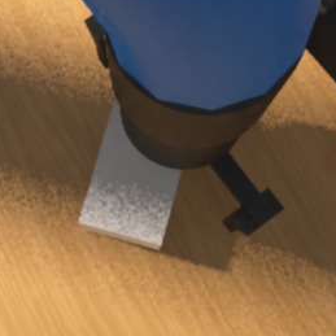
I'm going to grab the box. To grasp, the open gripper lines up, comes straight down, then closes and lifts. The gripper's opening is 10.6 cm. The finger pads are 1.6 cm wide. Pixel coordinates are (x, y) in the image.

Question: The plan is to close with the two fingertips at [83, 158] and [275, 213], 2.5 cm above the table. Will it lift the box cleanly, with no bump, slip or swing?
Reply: Yes
